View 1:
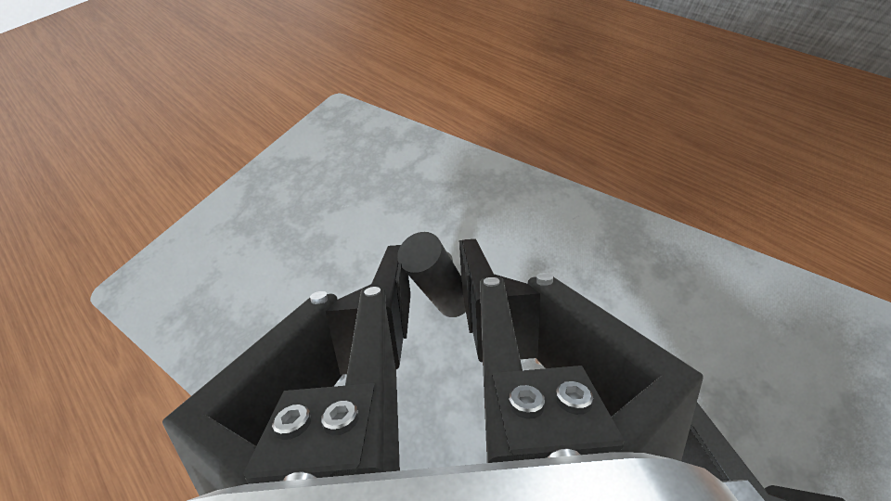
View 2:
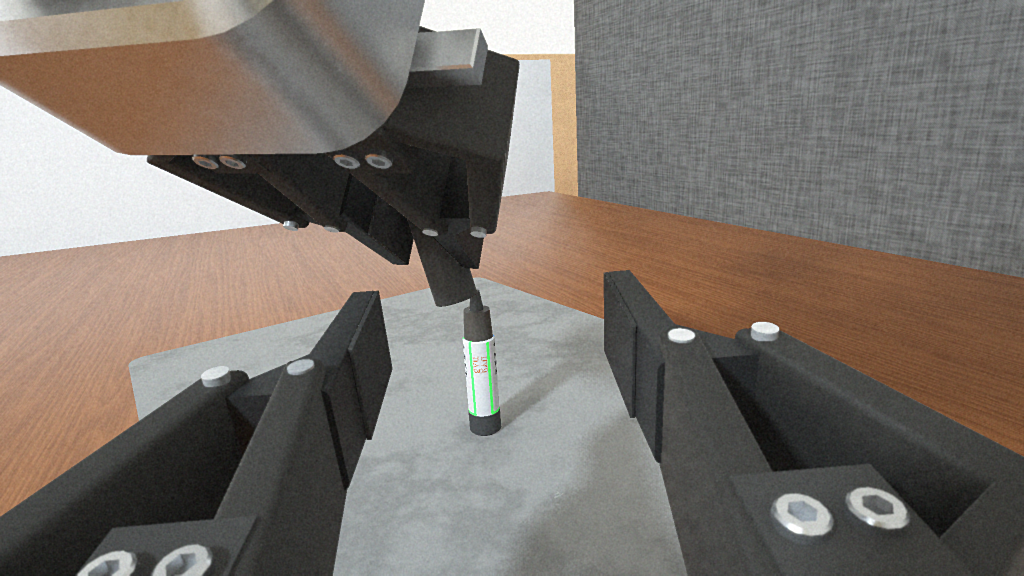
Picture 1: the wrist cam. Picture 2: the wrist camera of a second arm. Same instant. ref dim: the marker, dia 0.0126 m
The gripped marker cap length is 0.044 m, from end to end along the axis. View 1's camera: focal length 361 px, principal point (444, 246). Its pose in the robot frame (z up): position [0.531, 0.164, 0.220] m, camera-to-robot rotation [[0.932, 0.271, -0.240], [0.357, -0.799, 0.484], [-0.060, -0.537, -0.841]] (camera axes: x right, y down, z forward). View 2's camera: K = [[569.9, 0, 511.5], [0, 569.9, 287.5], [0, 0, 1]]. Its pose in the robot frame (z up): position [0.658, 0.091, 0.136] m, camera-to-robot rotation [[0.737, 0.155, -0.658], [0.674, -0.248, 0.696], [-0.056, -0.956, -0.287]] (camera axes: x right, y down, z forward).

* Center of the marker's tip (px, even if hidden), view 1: (440, 251)
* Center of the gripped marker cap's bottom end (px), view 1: (454, 300)
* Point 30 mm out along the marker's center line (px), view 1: (435, 215)
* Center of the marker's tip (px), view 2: (475, 290)
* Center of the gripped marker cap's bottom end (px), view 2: (456, 299)
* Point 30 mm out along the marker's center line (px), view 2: (469, 221)
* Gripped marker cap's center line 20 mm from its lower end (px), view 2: (440, 248)
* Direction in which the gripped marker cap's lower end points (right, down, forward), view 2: [0.28, 0.94, 0.20]
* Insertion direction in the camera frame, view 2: [0.06, 0.96, 0.29]
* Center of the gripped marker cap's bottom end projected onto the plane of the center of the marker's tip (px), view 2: (458, 314)
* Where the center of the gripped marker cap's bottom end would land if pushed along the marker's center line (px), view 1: (454, 305)

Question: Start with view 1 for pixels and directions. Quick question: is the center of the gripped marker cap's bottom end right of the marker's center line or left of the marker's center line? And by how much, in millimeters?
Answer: Right, 4 mm

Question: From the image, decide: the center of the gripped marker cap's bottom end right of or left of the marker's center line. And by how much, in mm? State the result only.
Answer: Right, 4 mm

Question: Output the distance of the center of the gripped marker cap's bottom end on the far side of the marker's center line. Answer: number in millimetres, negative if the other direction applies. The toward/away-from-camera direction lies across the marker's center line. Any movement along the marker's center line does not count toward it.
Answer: -30

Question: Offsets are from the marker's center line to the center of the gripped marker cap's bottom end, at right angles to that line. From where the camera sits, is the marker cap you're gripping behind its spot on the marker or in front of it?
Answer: In front

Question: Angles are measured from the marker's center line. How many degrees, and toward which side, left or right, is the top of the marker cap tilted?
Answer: 14 degrees, left

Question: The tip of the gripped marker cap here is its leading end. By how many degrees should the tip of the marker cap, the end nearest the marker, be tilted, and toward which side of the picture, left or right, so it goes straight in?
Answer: 14° to the left

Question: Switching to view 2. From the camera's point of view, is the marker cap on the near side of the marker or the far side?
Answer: The near side.
